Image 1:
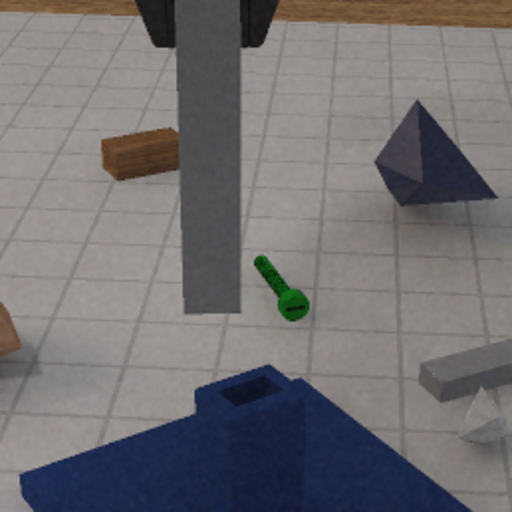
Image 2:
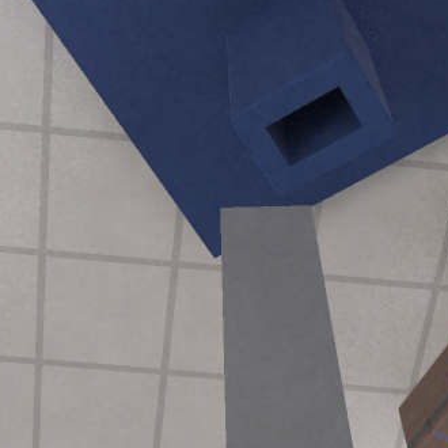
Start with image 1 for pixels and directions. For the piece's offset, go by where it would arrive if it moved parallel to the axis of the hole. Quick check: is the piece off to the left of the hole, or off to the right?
It's off to the left.

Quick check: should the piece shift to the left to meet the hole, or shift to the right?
It should shift to the right.

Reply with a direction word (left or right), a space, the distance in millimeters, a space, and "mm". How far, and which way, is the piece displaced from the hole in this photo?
left 9.6 mm

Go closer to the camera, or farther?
Farther.

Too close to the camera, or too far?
Too close.

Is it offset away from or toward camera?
Toward

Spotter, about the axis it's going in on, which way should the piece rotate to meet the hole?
Counterclockwise

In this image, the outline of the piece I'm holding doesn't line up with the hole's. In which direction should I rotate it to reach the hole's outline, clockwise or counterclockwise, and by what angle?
Counterclockwise, 30.1°.
